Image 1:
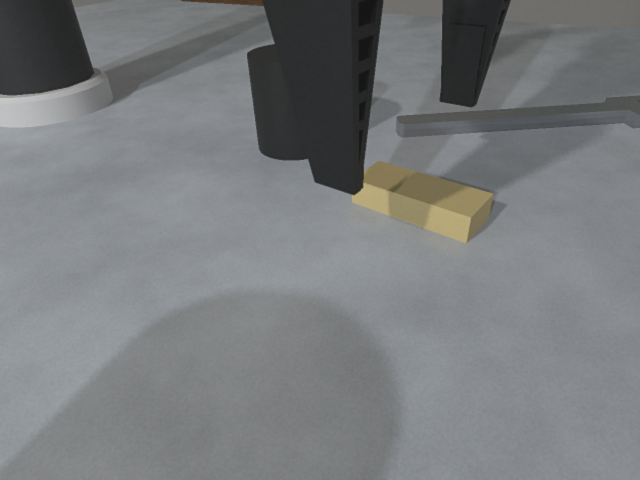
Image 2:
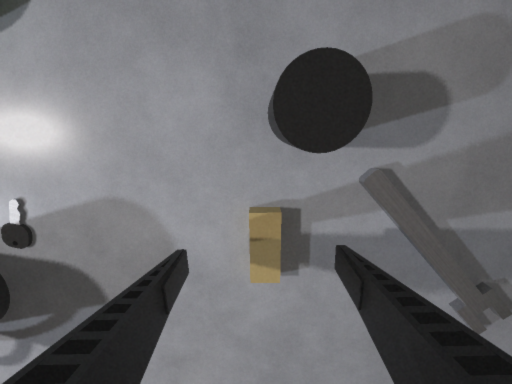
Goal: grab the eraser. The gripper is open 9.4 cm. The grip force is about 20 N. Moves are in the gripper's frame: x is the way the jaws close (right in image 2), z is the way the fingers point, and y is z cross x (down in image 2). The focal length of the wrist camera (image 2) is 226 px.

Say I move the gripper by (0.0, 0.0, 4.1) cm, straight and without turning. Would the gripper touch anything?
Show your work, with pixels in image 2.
Path of the gripper's tip: (261, 258) to (260, 231)
Height above the table: 3.5 cm to -0.6 cm
After 3.5 cm, a finger hits the table at (320, 242).
Answer: Yes.

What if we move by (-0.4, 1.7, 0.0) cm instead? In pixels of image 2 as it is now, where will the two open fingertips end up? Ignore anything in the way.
(185, 283) and (327, 280)

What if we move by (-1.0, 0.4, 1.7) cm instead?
(182, 252) and (313, 249)

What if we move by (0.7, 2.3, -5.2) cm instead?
(173, 370) and (386, 365)

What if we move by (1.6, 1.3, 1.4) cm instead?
(217, 265) and (349, 261)

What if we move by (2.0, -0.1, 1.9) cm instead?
(223, 244) and (353, 240)
